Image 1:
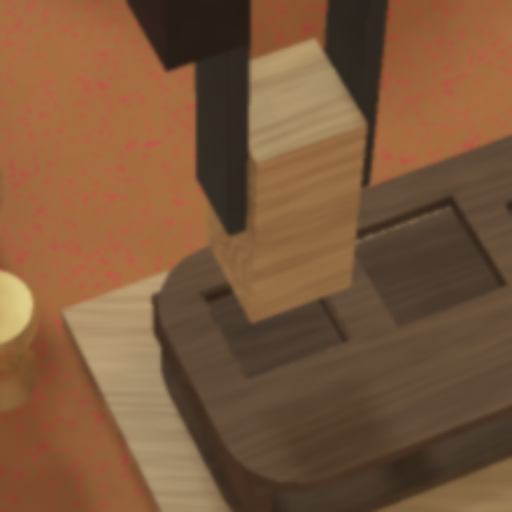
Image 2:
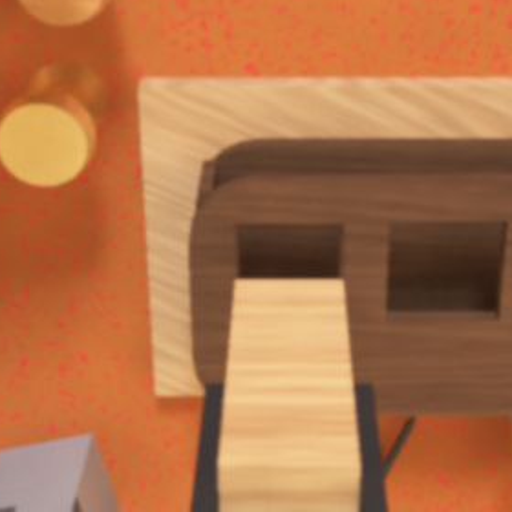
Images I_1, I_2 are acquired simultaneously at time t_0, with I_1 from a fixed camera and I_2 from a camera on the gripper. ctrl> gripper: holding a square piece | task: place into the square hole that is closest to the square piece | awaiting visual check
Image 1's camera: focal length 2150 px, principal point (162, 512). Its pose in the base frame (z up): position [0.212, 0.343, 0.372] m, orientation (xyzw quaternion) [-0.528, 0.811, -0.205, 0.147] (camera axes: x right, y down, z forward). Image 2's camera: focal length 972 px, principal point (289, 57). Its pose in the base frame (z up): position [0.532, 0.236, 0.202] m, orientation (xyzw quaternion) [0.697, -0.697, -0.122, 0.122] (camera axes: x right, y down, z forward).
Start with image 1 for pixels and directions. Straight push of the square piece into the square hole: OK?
Yes. It's lined up and straight, so push it straight in.

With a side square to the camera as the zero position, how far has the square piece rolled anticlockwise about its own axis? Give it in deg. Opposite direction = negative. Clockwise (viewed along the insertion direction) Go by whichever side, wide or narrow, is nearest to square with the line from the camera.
27
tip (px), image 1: (278, 263)
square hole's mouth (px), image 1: (275, 316)
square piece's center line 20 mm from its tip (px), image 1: (281, 198)
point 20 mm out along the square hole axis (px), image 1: (278, 255)
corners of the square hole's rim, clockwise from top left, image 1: (203, 294), (301, 257), (348, 339), (248, 377)
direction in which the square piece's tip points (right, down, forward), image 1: [0.02, 0.48, 0.88]
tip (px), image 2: (289, 324)
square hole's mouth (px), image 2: (289, 272)
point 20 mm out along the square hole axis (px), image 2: (289, 330)
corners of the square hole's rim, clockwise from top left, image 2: (237, 227), (340, 227), (339, 315), (239, 315)
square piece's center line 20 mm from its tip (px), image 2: (289, 395)
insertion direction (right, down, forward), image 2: [0.00, -0.34, 0.94]
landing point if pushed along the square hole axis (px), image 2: (289, 273)
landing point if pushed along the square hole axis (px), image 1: (276, 317)
